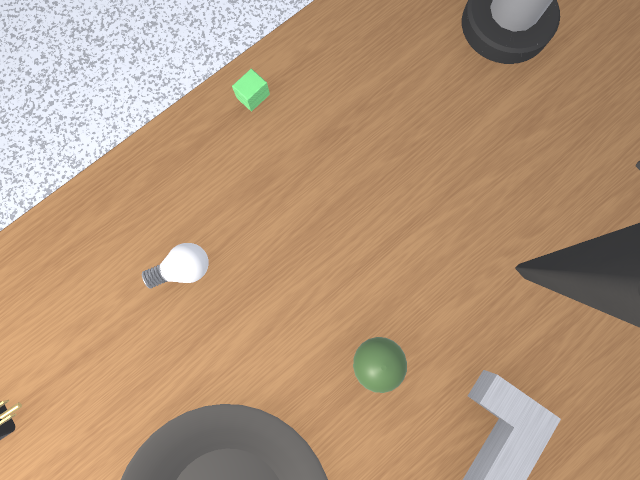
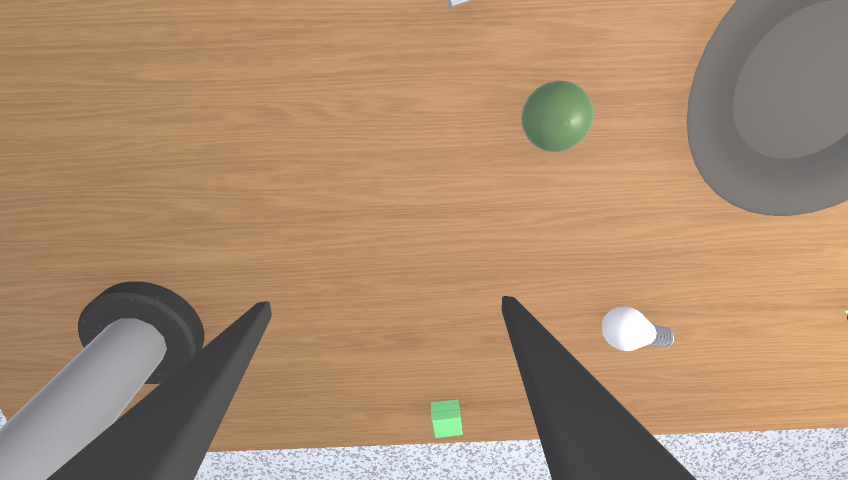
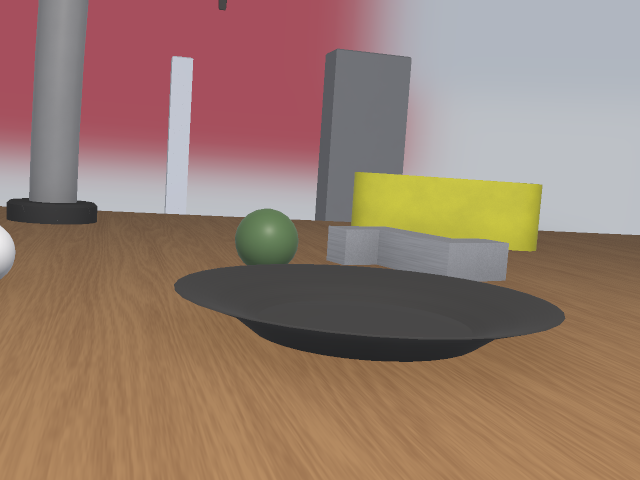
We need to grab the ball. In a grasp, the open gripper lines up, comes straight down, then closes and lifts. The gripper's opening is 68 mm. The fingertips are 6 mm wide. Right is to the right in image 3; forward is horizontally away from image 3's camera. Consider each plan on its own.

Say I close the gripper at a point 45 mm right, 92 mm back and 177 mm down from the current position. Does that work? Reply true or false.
true

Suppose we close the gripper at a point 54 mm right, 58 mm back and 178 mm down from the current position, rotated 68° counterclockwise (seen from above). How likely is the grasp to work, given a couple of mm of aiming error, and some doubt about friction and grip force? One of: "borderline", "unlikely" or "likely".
unlikely

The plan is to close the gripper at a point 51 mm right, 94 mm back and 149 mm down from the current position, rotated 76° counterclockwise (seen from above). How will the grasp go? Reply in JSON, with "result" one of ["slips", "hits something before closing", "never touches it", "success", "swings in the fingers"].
{"result": "never touches it"}

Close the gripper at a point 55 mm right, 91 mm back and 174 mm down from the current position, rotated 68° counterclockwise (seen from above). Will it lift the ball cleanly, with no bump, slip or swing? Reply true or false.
true

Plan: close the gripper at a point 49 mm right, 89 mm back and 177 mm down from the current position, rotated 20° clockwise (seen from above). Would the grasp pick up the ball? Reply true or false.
true
